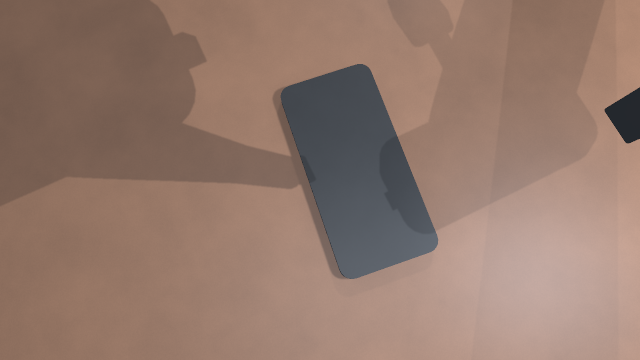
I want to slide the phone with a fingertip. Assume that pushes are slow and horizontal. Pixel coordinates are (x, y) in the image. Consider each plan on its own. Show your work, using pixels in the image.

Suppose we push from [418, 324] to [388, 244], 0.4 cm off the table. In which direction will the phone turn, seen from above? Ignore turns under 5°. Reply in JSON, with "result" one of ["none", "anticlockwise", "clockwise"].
Center of mass: [355, 166]
Looking along the push, its line passes 0.2 cm right of the center of mass.
That leaves almost no lever to turn it.
Answer: {"result": "none"}

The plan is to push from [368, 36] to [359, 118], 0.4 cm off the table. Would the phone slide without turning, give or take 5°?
Center of mass: [355, 166]
Looking along the push, its line passes 0.1 cm right of the center of mass.
That leaves almost no lever to turn it.
Answer: Yes.

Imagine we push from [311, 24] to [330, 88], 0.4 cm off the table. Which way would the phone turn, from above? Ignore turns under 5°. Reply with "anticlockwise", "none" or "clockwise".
Center of mass: [355, 166]
Looking along the push, its line passes 0.1 cm right of the center of mass.
That leaves almost no lever to turn it.
Answer: none

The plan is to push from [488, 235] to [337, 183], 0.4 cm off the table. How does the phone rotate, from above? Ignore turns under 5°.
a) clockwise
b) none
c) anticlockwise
Center of mass: [355, 166]
Looking along the push, its line passes 1.5 cm left of the center of mass.
Pushing on the left turns it clockwise.
Answer: a

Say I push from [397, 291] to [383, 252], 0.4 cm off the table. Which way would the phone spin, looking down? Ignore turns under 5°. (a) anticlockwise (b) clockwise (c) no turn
Center of mass: [355, 166]
Looking along the push, its line passes 0.3 cm left of the center of mass.
That leaves almost no lever to turn it.
Answer: c
